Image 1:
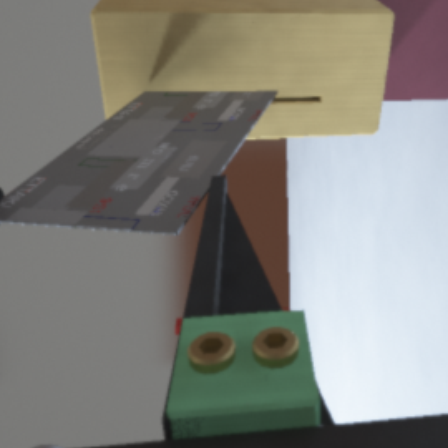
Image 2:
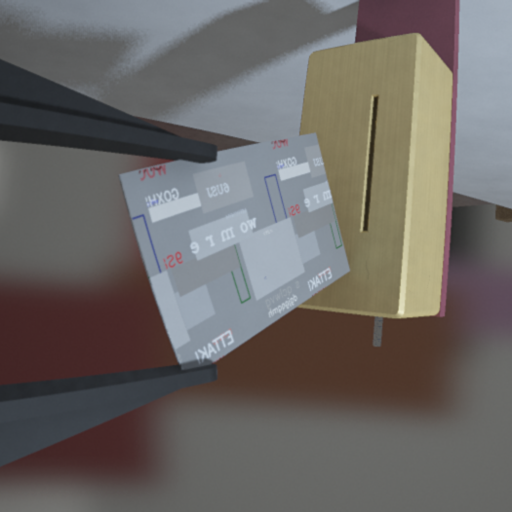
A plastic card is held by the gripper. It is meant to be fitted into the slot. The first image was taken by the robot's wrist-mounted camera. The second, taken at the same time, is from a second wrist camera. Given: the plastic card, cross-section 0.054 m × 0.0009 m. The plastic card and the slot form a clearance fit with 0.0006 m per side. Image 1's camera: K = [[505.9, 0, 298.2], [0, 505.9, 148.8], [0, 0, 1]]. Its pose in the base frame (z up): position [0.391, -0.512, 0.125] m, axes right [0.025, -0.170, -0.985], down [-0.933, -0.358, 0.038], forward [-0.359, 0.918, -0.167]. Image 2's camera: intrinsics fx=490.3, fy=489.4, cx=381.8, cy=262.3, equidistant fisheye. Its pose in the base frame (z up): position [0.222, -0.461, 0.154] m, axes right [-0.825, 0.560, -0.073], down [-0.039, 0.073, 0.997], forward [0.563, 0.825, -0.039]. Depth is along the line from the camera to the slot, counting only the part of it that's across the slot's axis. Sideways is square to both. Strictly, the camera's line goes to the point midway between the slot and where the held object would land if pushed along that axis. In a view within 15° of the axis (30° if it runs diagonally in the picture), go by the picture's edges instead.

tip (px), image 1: (209, 91)
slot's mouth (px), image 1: (255, 100)
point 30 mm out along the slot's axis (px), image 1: (262, 133)
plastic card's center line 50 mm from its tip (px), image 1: (145, 154)
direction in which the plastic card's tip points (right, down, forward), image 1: [0.22, -0.46, 0.86]
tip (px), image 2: (332, 202)
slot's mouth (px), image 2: (369, 161)
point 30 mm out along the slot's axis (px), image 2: (328, 139)
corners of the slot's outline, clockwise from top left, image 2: (372, 97), (377, 96), (366, 230), (361, 230)
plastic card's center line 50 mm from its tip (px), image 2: (244, 240)
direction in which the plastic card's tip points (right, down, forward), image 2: [0.44, -0.32, 0.84]
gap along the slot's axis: 10.7 mm
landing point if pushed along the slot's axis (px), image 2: (346, 207)
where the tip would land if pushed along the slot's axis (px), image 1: (208, 81)

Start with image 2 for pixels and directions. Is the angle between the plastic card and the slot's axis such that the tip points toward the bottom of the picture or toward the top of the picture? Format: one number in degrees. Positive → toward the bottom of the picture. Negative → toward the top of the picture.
-21

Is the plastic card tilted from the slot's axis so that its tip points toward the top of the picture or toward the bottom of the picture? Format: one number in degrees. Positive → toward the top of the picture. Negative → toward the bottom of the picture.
21

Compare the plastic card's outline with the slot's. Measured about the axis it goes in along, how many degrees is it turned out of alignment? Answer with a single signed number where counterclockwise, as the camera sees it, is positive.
+8 degrees

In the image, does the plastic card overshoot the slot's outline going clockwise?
No.

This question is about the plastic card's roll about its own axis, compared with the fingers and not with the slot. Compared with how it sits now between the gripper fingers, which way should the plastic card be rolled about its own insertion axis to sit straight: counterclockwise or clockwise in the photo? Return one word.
clockwise

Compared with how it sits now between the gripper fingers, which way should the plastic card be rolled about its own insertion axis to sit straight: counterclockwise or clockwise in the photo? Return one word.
clockwise

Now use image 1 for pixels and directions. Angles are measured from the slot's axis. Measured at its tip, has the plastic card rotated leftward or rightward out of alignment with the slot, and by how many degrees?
Rightward, 22°

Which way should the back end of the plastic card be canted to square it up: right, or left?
It should be canted right.

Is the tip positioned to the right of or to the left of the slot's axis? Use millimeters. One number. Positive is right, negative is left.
-17.3

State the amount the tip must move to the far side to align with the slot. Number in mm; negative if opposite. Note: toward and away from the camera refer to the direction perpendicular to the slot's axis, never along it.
10.6
